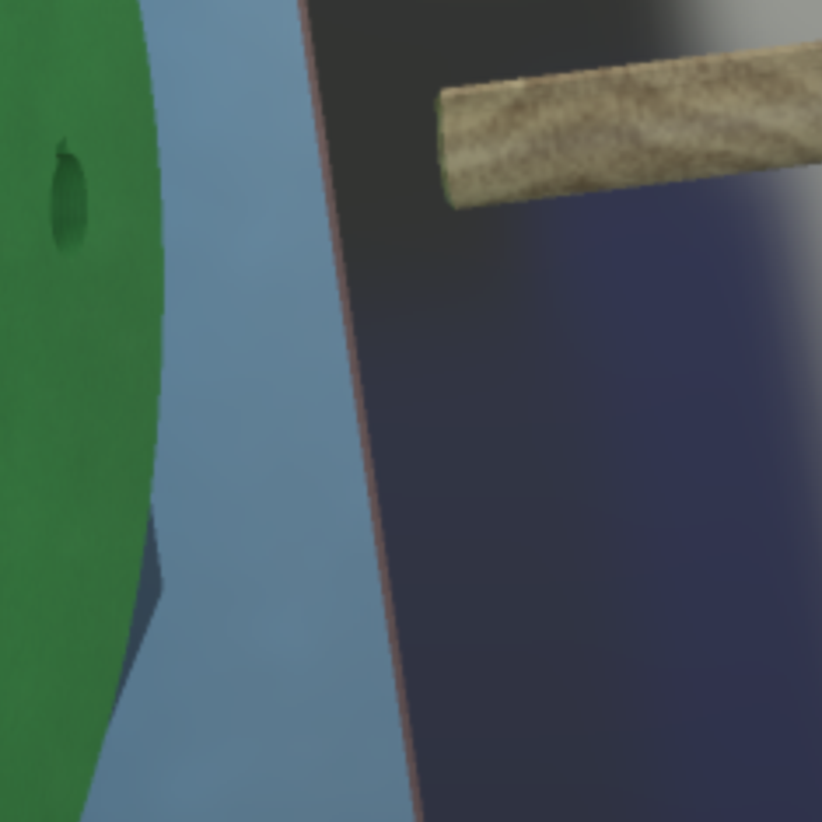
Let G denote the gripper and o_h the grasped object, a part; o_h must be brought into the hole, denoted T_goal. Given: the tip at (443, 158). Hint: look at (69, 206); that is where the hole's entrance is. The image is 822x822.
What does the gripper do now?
It's lined up and straight, so slide it straight in.
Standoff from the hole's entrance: 36.5 mm
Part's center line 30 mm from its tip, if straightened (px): (758, 118)
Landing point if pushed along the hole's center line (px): (69, 205)
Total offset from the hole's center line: 0.1 mm
